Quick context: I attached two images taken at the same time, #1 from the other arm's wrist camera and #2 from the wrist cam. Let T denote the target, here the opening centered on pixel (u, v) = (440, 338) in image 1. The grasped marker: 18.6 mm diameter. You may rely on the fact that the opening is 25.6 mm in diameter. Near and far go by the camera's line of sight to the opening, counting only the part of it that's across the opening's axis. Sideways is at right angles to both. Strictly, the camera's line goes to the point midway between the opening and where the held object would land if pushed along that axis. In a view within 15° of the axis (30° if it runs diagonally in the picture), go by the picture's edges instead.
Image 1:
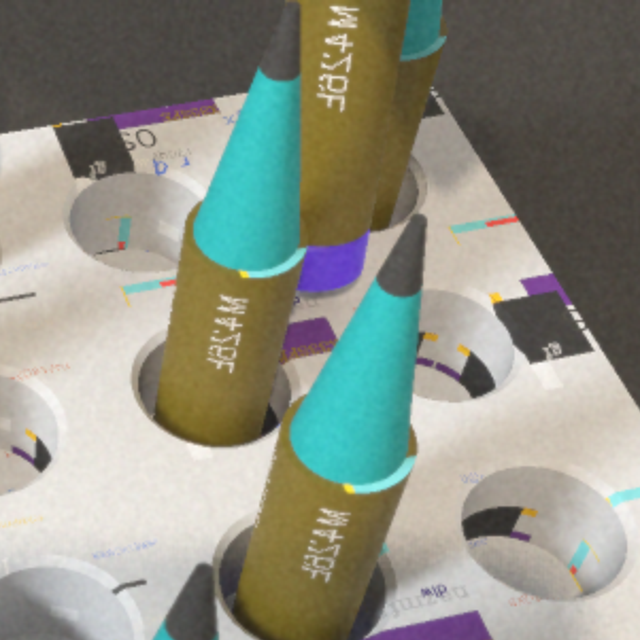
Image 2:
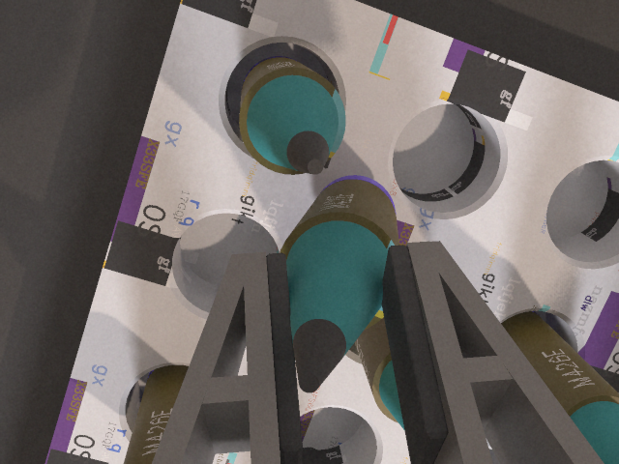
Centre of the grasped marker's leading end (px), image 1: (308, 264)
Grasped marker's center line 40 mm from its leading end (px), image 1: (340, 49)
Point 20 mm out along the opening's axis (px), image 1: (470, 255)
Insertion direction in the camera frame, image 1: [-0.01, 0.58, 0.81]
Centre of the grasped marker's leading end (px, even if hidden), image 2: (354, 215)
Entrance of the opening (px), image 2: (448, 160)
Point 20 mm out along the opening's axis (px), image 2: (475, 178)
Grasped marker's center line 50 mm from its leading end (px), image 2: (341, 265)
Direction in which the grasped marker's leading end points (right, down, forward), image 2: [0.11, -0.18, 0.98]
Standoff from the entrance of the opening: 5 mm
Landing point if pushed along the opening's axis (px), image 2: (351, 210)
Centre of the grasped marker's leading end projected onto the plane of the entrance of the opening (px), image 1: (302, 285)
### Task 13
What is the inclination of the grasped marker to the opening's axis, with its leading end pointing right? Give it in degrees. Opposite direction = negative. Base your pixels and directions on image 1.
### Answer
5
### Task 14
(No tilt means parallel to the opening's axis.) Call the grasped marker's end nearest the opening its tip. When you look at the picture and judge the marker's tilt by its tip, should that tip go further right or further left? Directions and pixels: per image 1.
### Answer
The tip should go further left.
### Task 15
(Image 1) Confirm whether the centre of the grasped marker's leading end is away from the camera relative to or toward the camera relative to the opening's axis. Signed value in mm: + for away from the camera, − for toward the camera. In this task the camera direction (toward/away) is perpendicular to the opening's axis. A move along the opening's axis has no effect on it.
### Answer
4
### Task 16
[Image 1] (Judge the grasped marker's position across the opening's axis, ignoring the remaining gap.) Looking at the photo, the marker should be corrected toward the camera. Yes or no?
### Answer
Yes
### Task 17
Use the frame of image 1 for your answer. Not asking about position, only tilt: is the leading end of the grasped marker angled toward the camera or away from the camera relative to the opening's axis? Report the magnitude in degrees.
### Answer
Toward, 11°
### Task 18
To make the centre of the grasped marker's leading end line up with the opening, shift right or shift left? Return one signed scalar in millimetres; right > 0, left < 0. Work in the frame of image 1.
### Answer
25
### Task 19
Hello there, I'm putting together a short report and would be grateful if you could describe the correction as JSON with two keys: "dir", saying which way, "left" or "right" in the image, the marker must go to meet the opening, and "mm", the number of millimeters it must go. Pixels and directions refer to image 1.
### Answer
{"dir": "right", "mm": 25}
